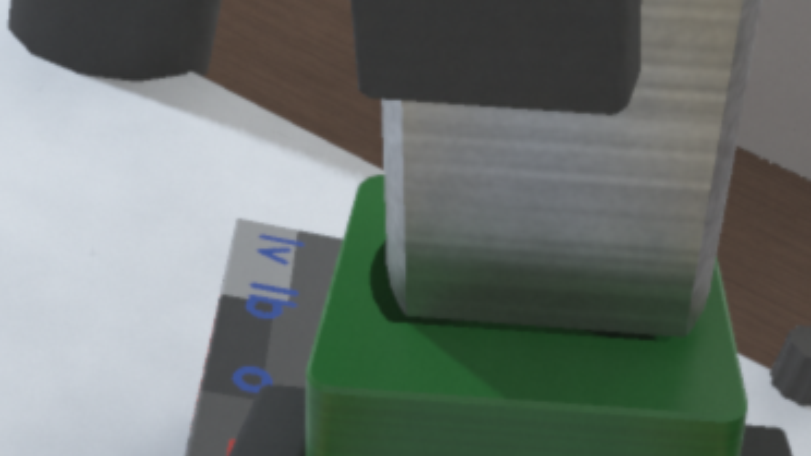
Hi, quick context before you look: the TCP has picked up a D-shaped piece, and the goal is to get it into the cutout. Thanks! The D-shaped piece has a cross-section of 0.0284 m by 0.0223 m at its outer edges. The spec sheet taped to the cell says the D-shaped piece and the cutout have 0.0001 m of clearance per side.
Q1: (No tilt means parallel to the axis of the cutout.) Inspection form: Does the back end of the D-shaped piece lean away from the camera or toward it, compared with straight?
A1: The back end leans 13° toward the camera.

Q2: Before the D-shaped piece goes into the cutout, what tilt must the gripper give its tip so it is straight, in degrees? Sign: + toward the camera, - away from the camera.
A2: +13°

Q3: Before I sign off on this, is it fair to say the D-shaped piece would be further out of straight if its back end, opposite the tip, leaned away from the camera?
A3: No

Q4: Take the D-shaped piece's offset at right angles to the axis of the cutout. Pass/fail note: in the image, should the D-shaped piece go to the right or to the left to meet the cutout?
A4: To the left

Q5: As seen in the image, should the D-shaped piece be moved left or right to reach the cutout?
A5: Left

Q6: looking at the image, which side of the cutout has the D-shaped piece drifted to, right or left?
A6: right
